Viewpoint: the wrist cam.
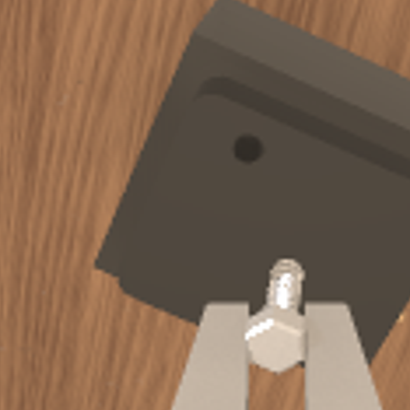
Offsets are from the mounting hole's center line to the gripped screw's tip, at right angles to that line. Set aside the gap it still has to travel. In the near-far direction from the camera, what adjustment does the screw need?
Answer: Move it nearer the camera.
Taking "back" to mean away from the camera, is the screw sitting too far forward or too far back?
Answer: too far back
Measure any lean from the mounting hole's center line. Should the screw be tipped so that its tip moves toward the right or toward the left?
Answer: Its tip should move toward the left.
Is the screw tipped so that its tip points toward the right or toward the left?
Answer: Its tip points toward the right.
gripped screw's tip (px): [287, 271]
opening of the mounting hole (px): [247, 149]
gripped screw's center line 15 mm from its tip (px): [281, 310]
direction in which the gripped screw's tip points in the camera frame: [0.09, -0.21, 0.97]
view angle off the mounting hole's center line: 20°
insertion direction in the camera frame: [0.03, -0.22, 0.97]
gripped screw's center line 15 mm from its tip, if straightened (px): [285, 311]
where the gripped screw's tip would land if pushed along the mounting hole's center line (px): [291, 193]
